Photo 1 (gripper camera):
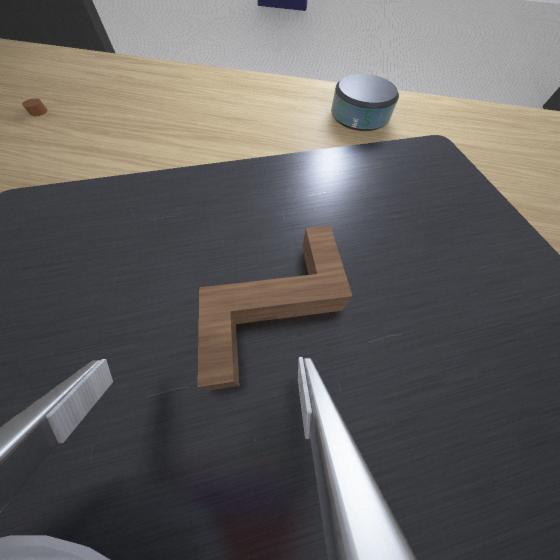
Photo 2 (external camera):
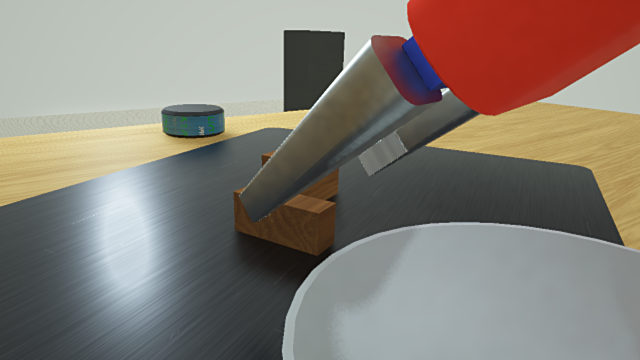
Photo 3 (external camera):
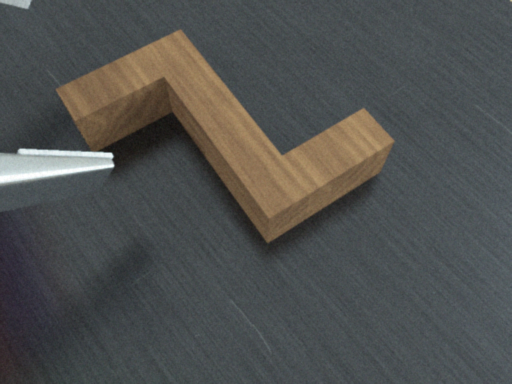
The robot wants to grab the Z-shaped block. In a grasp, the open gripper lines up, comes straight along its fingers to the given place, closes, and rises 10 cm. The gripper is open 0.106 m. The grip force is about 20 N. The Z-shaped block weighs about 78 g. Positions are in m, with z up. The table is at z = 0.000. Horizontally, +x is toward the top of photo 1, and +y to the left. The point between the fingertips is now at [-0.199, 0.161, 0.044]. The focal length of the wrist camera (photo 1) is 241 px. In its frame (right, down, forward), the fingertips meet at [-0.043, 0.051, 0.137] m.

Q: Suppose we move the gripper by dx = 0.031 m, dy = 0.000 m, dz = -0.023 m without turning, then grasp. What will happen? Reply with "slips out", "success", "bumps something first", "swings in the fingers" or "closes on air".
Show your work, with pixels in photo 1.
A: Open fingertips: [144, 328] and [293, 327]
Their height above the table: 0.021 m
Way in: clear.
The fingers overlap it by 0.022 m from their tips.
Width at the pads: 0.024 m
Once gripped, the pads press on it head-on.
Weight: about 78 g
Center of mass: [275, 299]
The pads can hold that.
Answer: success
